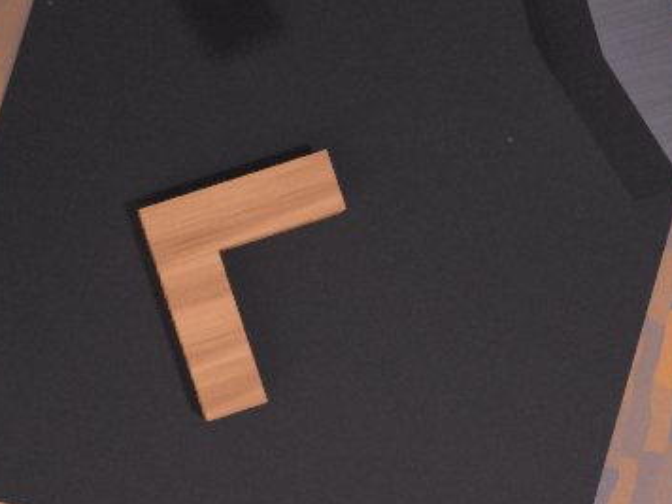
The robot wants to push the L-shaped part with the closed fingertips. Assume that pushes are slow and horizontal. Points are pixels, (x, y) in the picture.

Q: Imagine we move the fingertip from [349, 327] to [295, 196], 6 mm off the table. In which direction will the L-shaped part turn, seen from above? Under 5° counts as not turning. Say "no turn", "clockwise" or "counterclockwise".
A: counterclockwise
